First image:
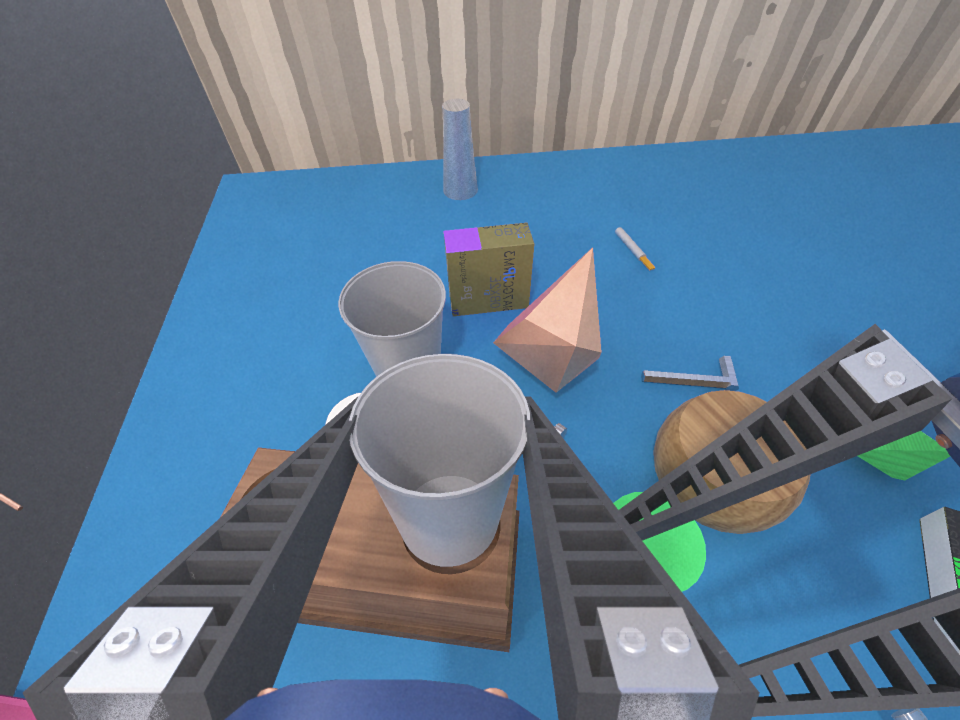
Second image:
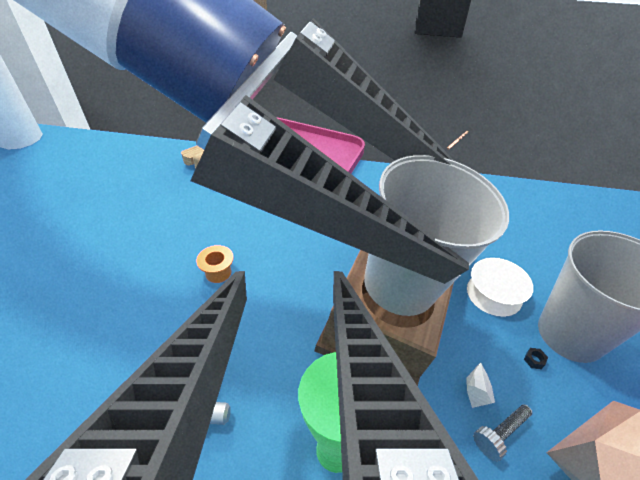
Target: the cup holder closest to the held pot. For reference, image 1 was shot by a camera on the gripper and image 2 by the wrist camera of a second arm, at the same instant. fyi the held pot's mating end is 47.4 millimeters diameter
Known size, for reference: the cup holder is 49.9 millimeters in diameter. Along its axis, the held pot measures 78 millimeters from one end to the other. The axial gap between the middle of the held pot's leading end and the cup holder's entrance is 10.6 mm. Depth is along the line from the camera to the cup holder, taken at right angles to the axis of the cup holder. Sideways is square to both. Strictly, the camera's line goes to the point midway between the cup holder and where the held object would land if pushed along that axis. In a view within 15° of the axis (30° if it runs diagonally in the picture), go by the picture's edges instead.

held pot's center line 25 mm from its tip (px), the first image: (446, 490)
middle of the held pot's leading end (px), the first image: (449, 517)
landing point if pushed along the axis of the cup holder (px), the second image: (395, 293)
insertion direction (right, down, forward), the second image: [-0.14, 0.66, 0.74]
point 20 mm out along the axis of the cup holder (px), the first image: (449, 504)
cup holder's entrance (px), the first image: (451, 524)

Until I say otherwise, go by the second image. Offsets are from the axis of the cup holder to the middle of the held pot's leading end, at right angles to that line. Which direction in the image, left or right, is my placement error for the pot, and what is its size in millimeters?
Left, 2.1 mm

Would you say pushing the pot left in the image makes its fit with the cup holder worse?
Yes
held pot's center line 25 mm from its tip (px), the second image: (411, 260)
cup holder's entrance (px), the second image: (398, 294)
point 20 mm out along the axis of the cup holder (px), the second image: (407, 276)
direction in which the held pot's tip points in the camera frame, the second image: [-0.15, 0.66, 0.74]
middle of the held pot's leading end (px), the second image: (399, 284)
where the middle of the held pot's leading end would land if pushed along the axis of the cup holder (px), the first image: (450, 527)
